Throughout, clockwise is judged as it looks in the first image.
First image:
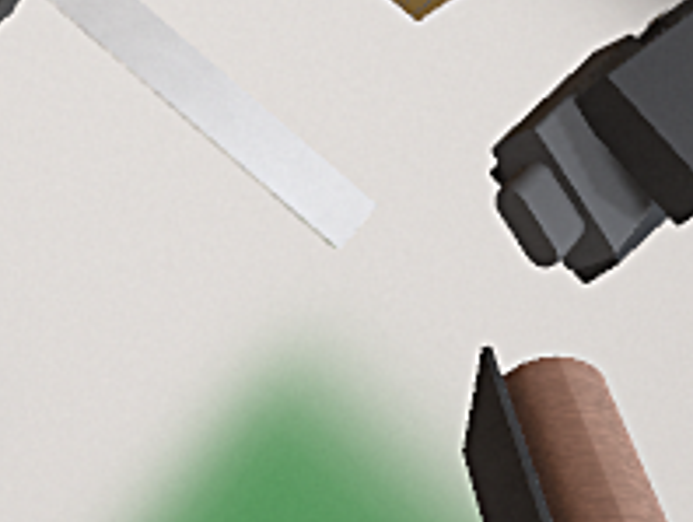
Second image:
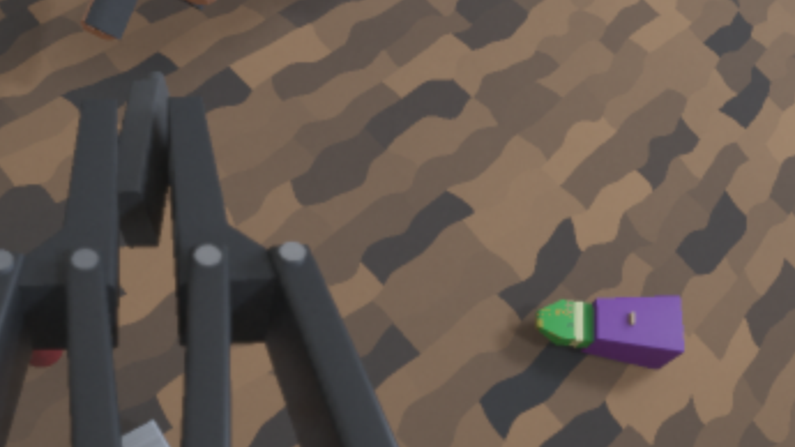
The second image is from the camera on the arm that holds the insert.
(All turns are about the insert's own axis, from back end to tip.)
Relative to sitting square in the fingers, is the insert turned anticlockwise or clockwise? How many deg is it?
13° clockwise
